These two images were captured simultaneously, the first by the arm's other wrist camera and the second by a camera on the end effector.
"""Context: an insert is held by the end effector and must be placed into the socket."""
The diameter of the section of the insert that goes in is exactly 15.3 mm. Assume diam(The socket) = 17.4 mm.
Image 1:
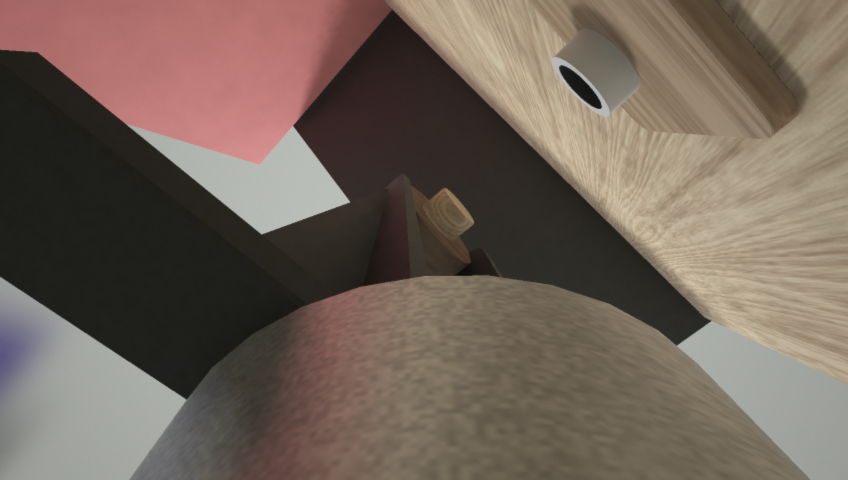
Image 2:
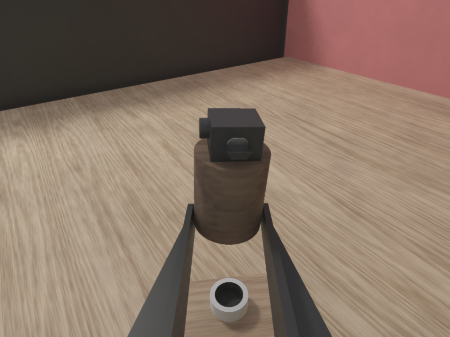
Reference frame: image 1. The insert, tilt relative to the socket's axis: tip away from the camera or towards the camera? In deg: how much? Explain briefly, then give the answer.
Tip at [459, 205]
10 mm back along its center line: [436, 224]
If it were straight, that would be at [437, 225]
The difference has a component of 0.1 px towards the camera
At about 0.62 px/mm, that's 0.1 / 0.62 = 0.2 mm
Its tail end leans asin(0.2 / 10) = 1° that way, so its tip points away from the camera
So: 1 deg away
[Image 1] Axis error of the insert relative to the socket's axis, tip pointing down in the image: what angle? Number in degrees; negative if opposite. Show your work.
Tip at [459, 205]
10 mm back along its center line: [436, 224]
If it were straight, that would be at [437, 225]
The difference has a component of 1.9 px up in the image
At about 3.02 px/mm, that's 1.9 / 3.02 = 0.6 mm
Its tail end leans asin(0.6 / 10) = 3° that way, so its tip points down in the image
So: 3
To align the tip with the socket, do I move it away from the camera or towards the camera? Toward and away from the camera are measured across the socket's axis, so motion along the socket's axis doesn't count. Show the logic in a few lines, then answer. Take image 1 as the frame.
Image 1: tip at [459, 205], socket at [580, 87]
Image 2: tip at [226, 233], socket at [229, 294]
Let g be the gap along the axis, d the offset away from image 1's camera, and s the offset downward in image 1
s ≈ 0.7 mm
In image 1 it looks 48.8 mm out along the axis: 0.97 g + 0.22 d = 48.8
In image 2 it looks 29.7 mm out along the axis: 0.57 g + 0.79 d - 0.22 s = 29.7
Solving: g = 49.9 mm, d = 1.8 mm
So: towards
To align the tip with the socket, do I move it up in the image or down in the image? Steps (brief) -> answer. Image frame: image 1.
Tip at [459, 205], socket at [580, 87]
Gap along the axis ≈ 49.7 mm
Pushed straight in, it lands at [580, 90]
Its miss has a component of 2.4 px down in the image
Scale that way ≈ 3.4 px/mm
Offset = 2.4 / 3.4 = 0.7 mm
So: up
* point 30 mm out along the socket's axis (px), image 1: [503, 160]
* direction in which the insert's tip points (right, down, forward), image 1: [0.74, -0.62, -0.23]
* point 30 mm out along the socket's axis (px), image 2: [228, 260]
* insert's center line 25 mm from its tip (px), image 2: [229, 195]
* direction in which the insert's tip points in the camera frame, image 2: [-0.05, 0.84, 0.54]
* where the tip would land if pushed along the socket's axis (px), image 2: [227, 291]
